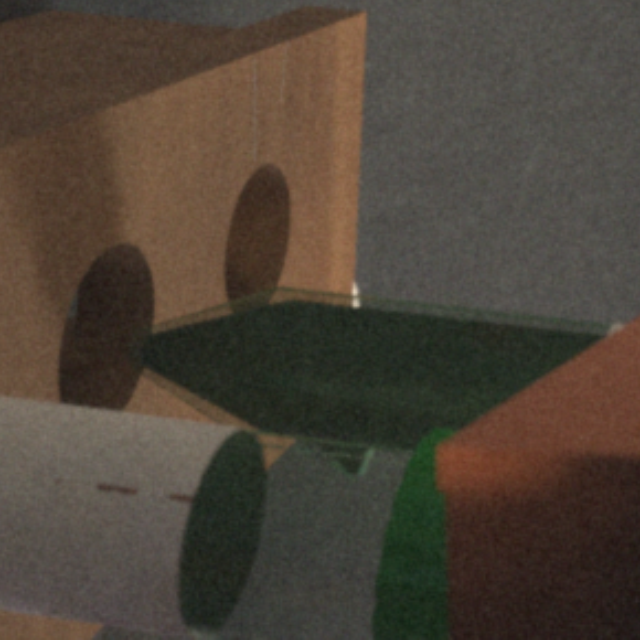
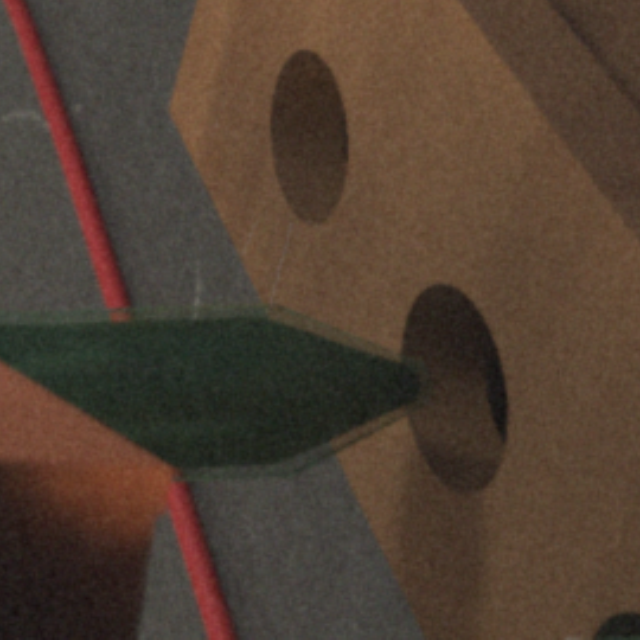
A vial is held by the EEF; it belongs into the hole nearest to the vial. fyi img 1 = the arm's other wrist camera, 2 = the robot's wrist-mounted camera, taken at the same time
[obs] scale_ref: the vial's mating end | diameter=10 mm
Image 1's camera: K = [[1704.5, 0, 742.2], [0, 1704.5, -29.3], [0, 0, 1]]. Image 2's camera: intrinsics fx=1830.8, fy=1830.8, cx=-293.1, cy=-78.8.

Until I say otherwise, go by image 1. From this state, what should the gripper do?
It's lined up and straight, so slide it straight in.
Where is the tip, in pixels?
(137, 349)
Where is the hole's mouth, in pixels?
(108, 338)
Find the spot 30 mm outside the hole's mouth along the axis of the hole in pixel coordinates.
(560, 394)
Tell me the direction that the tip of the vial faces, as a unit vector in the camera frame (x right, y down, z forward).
[-0.99, -0.08, 0.13]
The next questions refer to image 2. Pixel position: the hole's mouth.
(451, 387)
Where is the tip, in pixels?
(422, 383)
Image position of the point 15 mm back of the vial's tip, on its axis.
(181, 392)
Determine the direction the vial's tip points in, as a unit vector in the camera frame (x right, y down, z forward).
[0.99, -0.01, 0.12]
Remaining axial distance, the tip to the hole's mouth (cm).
0.20 cm
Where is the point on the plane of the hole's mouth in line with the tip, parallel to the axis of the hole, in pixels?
(453, 382)
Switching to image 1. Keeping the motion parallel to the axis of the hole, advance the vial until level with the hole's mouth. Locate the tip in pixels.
(108, 345)
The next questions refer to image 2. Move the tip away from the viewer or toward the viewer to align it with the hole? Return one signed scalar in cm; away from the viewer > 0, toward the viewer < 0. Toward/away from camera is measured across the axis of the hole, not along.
0.04
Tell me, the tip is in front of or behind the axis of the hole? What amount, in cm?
In front, 0.04 cm
